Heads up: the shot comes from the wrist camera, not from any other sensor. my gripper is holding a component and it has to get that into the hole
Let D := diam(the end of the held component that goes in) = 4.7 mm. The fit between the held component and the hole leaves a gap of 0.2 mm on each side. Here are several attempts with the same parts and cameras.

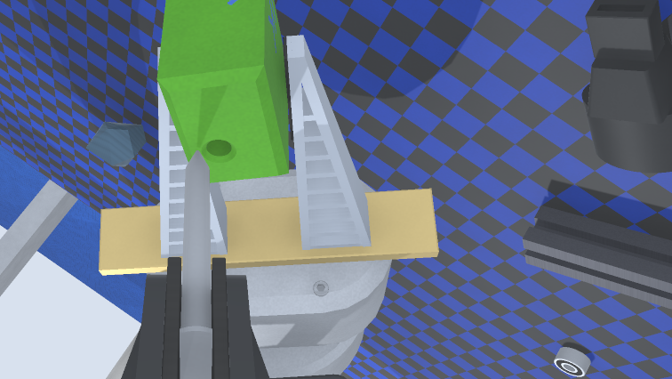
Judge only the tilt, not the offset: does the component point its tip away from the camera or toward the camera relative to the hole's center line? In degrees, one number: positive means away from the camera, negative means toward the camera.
18

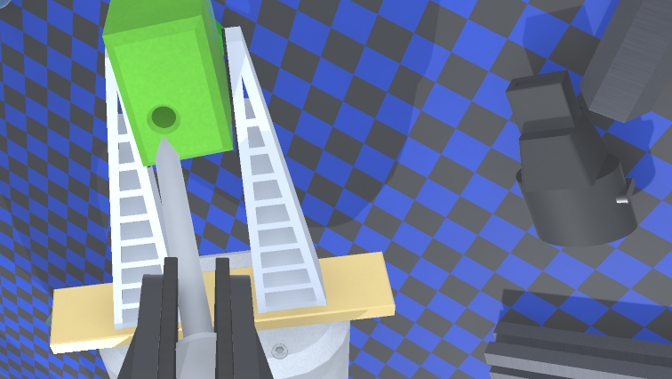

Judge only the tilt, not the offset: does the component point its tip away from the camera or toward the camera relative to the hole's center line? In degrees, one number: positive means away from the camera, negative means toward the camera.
-4

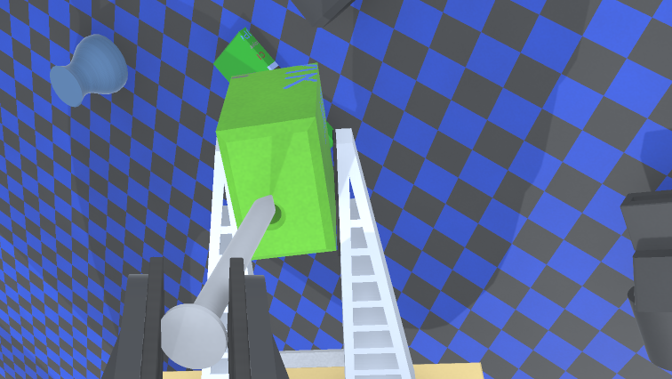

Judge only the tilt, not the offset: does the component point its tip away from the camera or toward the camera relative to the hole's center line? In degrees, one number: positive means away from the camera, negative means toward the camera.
6

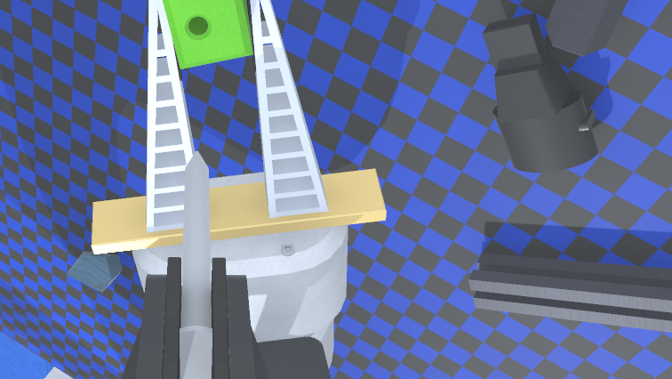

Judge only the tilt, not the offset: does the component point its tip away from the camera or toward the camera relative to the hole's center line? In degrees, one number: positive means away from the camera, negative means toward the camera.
0

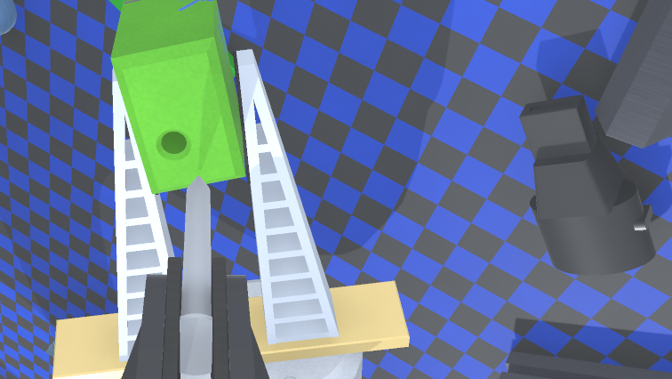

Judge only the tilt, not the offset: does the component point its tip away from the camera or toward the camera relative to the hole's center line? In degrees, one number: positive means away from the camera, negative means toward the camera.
6

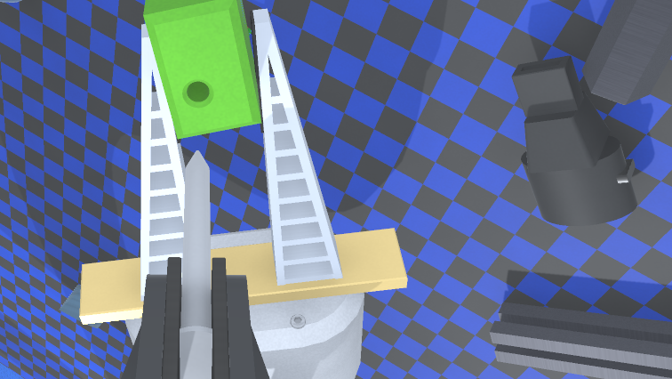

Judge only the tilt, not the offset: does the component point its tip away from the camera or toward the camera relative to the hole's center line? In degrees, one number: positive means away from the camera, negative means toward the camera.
0

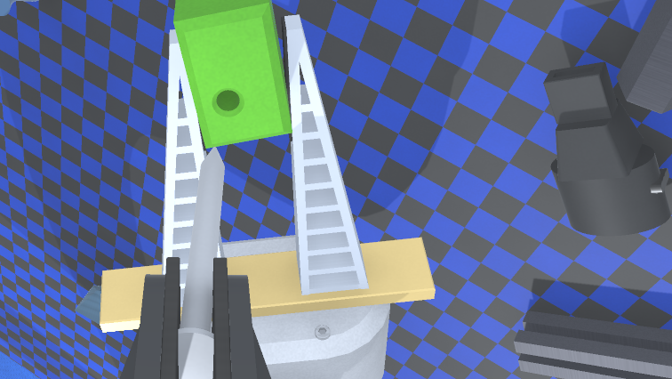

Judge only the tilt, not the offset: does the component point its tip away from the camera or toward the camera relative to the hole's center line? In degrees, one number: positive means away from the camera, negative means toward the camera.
-1

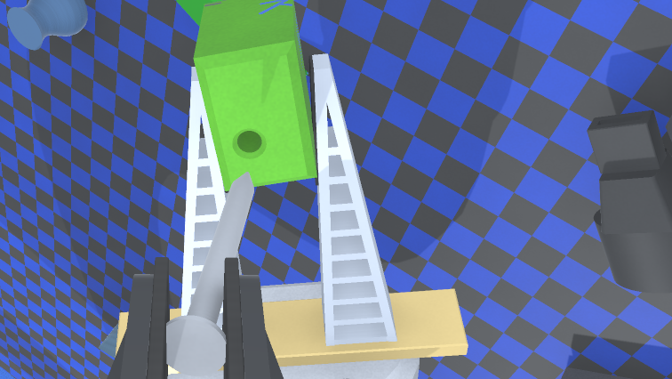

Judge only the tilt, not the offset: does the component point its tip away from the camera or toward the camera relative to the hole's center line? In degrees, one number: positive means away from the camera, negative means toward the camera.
4
